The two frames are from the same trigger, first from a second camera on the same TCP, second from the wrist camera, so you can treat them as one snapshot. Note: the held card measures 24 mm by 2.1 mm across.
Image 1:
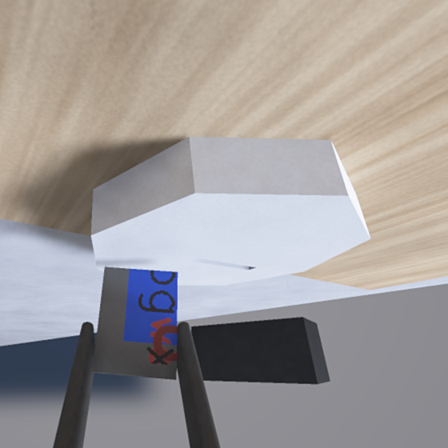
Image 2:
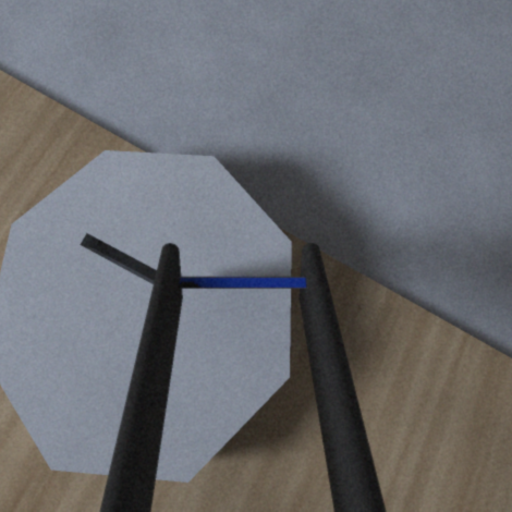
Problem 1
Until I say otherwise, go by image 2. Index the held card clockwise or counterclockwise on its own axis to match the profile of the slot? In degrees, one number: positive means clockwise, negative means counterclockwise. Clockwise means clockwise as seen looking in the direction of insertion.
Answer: 26

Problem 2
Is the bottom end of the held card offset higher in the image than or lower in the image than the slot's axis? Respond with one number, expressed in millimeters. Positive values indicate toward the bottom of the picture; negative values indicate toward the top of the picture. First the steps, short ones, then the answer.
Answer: Leading end at x=233, y=280, slot at x=123, y=260
Gap along the axis ≈ 3.2 mm
Pushed straight in, it lands at x=233, y=280
Its miss has a component of 20.4 px toward the bottom of the picture
Scale that way ≈ 3.99 px/mm
Offset = 20.4 / 3.99 = 5.1 mm
=> 5.1

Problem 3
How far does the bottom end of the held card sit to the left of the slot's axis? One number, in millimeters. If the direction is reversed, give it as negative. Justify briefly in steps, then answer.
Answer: Leading end at x=233, y=280, slot at x=123, y=260
Gap along the axis ≈ 3.2 mm
Pushed straight in, it lands at x=233, y=280
Its miss has a component of 110.8 px right
Scale that way ≈ 3.77 px/mm
Offset = 110.8 / 3.77 = 29.4 mm
=> -29.4

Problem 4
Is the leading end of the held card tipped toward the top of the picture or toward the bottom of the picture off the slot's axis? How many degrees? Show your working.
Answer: Leading end at x=233, y=280
30 mm back along its center line: x=242, y=282
If it were straight, that would be at x=229, y=277
The difference has a component of 5.0 px toward the bottom of the picture
At about 5.55 px/mm, that's 5.0 / 5.55 = 0.9 mm
Its rear end leans asin(0.9 / 30) = 2° that way, so its leading end points toward the top of the picture
=> Up, 2°

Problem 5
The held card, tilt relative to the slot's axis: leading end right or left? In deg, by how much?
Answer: Left, 5°
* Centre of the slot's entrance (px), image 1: x=225, y=264
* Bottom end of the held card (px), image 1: x=140, y=270
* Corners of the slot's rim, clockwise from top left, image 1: x=191, y=261, x=198, y=258, x=256, y=267, x=249, y=270
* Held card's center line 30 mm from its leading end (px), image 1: x=134, y=368
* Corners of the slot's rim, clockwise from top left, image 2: x=86, y=232, x=167, y=276, x=161, y=289, x=79, y=244
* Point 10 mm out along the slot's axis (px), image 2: x=112, y=257
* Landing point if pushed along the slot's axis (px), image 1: x=140, y=260
